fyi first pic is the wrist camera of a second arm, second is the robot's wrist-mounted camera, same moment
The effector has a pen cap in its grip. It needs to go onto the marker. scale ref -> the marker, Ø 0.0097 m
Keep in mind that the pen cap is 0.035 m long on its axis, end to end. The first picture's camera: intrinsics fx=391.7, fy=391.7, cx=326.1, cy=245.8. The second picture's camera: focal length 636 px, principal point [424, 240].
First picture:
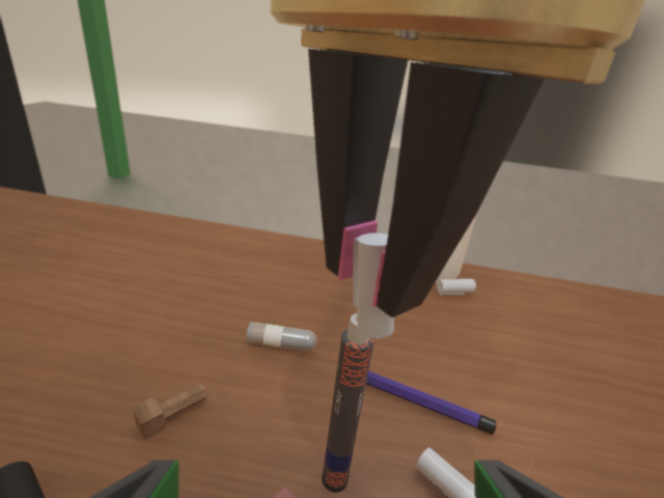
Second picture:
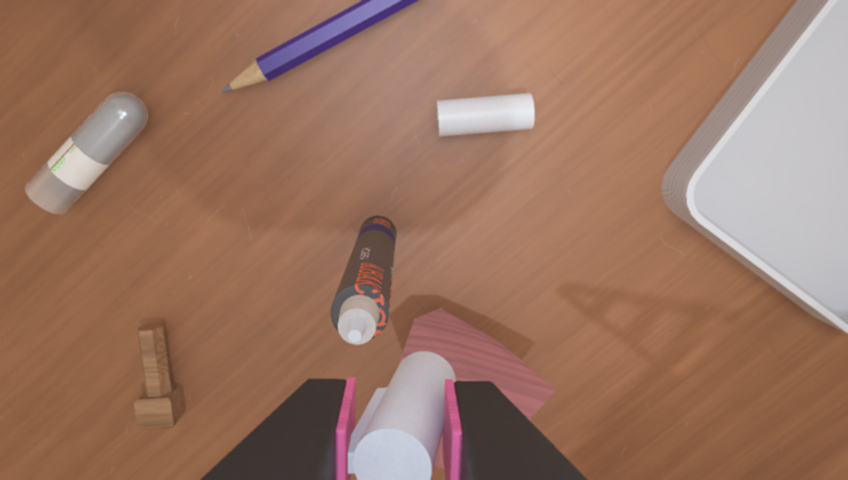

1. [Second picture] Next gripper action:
Swing the pen cap's back end 11° right, pivoting on its leading end. Move the pen cap 16.3 mm left and 7.7 mm towards the camera. Then push it straight on.

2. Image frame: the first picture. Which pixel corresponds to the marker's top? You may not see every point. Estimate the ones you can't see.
[362, 308]

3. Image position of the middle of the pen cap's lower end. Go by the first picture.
[375, 329]

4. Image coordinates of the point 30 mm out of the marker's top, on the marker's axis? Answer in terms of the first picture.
[372, 244]

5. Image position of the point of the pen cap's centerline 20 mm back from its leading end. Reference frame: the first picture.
[376, 280]

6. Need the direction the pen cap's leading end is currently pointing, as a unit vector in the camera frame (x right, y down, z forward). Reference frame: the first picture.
[0.02, 0.94, 0.33]

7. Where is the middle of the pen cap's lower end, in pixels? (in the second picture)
[425, 379]

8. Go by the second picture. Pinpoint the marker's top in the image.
[354, 335]

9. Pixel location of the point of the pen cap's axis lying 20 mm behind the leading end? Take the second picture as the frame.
[409, 422]

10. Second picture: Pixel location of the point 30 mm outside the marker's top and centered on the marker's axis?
[341, 395]

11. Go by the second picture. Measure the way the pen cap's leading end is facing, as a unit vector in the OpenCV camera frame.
[0.16, -0.19, 0.97]

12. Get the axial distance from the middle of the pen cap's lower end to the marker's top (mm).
3.9

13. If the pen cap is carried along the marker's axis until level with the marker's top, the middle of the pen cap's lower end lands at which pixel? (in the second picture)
[425, 372]

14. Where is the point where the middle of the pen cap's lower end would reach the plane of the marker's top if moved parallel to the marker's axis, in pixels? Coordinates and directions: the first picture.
[373, 337]

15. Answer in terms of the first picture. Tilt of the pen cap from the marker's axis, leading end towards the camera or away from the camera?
Towards

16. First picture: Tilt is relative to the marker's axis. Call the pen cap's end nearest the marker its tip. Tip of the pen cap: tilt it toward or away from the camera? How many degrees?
Away, 7°
